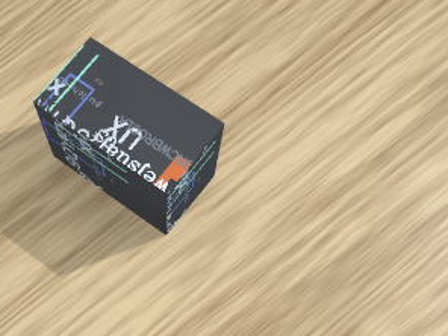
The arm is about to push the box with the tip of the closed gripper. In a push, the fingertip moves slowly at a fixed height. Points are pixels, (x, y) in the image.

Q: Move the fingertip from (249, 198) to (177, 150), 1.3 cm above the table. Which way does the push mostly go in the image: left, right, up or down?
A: left

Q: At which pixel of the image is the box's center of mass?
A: (130, 141)

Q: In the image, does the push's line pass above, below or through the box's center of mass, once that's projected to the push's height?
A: Above it

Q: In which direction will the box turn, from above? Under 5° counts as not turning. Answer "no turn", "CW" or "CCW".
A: CCW
